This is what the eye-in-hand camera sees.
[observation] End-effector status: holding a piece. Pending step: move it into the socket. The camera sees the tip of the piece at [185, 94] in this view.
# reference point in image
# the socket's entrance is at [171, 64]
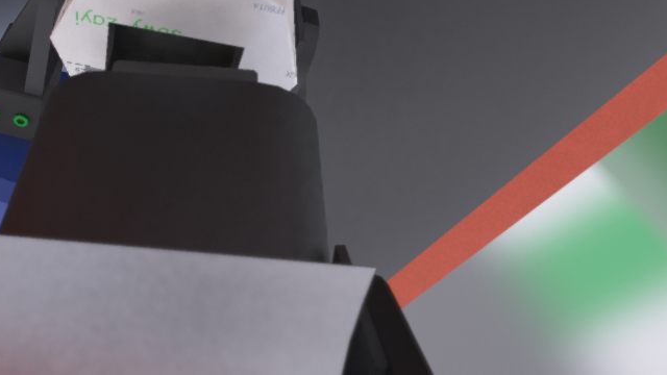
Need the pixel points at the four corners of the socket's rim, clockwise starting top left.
[108, 21], [244, 47], [227, 102], [104, 79]
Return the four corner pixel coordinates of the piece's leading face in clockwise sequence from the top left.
[118, 59], [254, 69], [246, 125], [124, 115]
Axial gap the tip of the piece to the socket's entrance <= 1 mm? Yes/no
No
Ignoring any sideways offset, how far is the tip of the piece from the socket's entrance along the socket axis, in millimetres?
8.0 mm
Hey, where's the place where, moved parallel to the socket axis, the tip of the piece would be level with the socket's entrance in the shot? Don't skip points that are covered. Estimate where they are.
[189, 67]
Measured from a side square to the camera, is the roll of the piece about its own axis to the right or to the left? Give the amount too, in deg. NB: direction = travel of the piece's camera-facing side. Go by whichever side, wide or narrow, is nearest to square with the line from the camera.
Left, 5 deg
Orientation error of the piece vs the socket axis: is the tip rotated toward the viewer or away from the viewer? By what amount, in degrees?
Away, 2 deg
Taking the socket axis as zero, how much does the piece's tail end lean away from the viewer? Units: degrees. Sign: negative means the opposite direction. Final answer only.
-2
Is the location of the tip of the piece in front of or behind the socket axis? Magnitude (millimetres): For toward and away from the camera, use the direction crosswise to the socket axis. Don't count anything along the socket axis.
Behind, 0.2 mm
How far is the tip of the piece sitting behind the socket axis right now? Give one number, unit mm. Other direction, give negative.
0.2
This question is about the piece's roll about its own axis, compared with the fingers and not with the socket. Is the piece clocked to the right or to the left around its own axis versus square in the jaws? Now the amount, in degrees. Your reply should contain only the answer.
0 deg
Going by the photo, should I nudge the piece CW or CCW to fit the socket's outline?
Nudge it 9° CW.
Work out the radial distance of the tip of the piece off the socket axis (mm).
4.0 mm
